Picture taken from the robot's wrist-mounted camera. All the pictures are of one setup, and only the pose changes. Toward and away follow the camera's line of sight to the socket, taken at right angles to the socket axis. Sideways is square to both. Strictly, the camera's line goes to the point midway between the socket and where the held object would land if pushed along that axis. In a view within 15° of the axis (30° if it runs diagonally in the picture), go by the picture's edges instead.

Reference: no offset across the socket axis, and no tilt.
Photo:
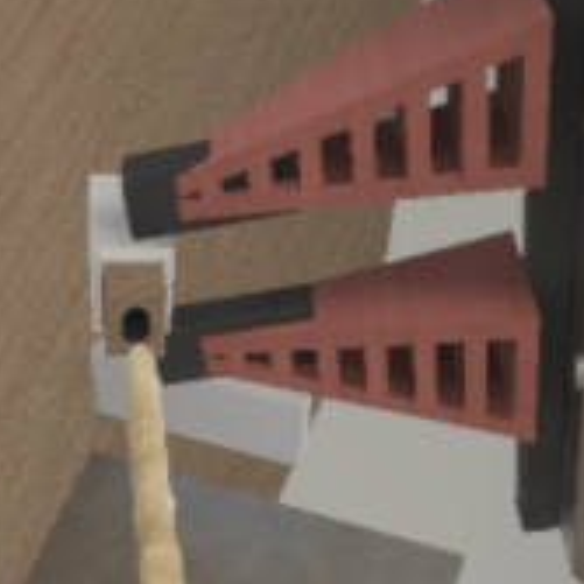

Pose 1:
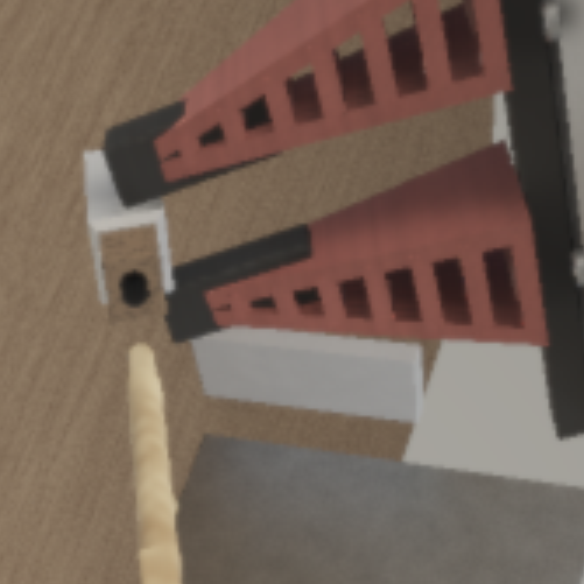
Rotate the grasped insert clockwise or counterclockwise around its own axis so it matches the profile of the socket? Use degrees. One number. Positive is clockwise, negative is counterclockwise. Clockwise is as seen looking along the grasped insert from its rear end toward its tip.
0

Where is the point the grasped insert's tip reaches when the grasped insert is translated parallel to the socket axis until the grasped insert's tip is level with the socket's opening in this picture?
(134, 288)

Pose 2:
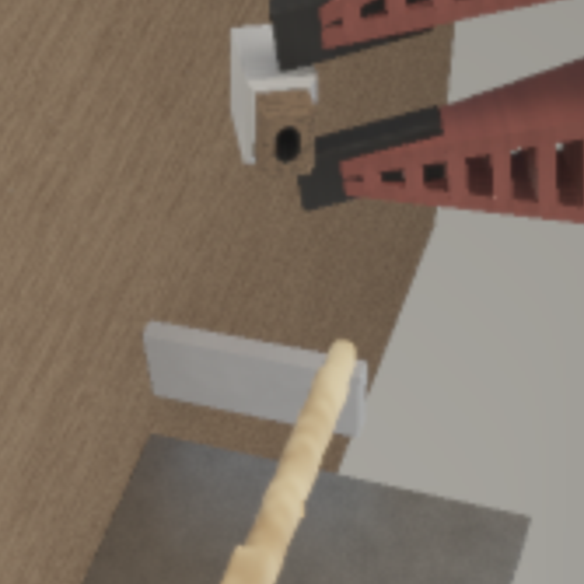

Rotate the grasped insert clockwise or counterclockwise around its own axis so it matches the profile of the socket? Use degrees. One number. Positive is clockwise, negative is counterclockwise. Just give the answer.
1

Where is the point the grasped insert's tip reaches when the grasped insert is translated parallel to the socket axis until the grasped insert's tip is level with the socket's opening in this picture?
(286, 170)

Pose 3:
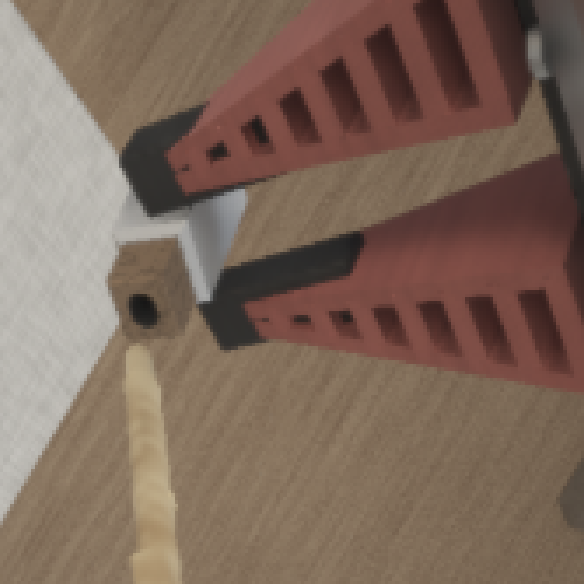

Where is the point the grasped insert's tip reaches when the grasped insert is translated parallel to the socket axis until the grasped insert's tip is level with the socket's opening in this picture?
(155, 320)
